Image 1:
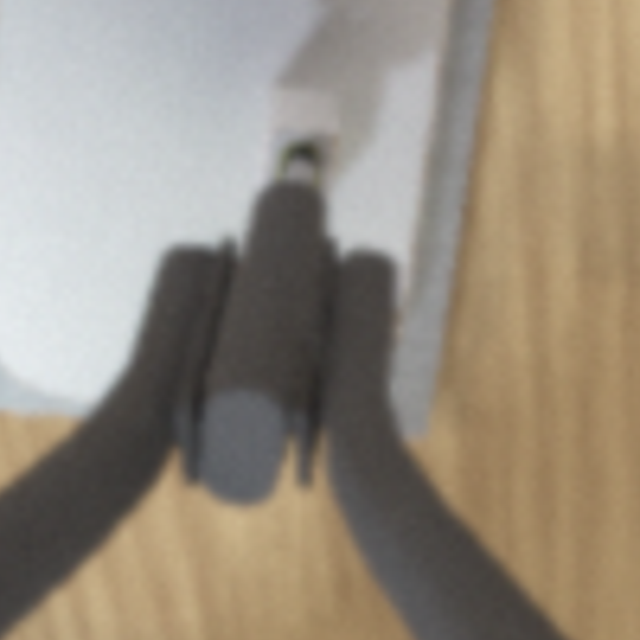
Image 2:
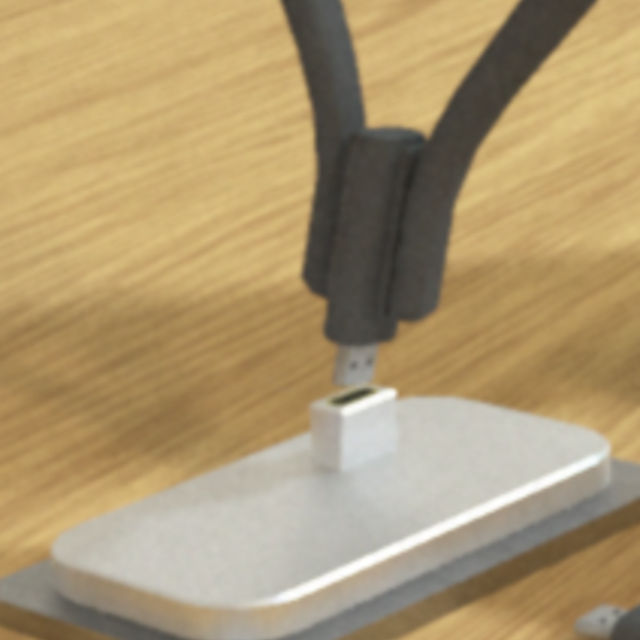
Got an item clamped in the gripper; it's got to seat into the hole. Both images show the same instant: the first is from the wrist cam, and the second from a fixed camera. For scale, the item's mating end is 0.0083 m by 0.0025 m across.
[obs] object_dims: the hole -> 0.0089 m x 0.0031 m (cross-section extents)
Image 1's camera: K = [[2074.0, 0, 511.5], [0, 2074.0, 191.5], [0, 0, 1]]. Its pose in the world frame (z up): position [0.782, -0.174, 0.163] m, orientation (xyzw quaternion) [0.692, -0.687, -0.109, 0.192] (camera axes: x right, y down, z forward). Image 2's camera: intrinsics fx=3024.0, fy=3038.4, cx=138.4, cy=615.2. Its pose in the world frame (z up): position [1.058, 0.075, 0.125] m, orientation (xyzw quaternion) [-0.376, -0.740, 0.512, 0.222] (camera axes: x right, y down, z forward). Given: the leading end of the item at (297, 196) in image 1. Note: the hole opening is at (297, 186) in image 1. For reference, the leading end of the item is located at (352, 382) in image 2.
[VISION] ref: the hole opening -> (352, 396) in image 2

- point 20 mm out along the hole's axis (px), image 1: (301, 280)
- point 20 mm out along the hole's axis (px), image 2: (348, 269)
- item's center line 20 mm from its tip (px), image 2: (372, 254)
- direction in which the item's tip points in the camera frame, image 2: [-0.13, 0.92, 0.36]
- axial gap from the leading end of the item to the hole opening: 2.3 mm
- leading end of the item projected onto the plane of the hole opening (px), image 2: (352, 397)
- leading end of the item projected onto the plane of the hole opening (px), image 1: (297, 186)
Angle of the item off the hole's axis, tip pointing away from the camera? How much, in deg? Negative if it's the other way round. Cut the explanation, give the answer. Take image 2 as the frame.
-1.4
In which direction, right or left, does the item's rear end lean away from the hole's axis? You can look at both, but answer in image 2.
right
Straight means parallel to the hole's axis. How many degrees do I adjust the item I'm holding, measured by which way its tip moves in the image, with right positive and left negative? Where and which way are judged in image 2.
10.6°
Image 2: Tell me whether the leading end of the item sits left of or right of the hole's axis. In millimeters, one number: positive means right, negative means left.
0.0
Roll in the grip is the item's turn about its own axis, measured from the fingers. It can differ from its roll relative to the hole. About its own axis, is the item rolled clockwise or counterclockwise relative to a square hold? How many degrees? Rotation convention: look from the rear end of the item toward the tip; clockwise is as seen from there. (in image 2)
7.8° clockwise
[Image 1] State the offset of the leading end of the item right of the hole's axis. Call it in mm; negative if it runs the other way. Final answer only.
0.0
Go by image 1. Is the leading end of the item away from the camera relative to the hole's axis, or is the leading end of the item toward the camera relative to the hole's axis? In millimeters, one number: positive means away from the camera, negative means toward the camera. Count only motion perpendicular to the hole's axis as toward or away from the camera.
-0.1
